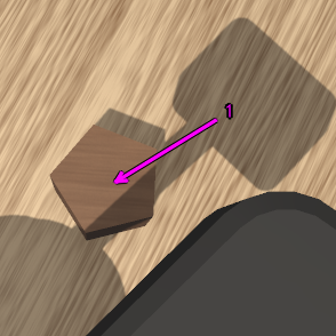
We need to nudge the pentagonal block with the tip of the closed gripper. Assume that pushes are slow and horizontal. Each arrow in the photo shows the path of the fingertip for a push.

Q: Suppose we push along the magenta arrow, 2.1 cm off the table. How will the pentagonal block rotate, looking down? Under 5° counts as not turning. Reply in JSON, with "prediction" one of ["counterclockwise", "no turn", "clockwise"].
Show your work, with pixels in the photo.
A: The push goes from (215, 120) to (116, 181).
In the photo, it goes mostly left.
The center of mass is at (106, 186).
The push's line passes through the center of mass.
Pushing left, through the center of mass, slides it with almost no turn.
Answer: {"prediction": "no turn"}
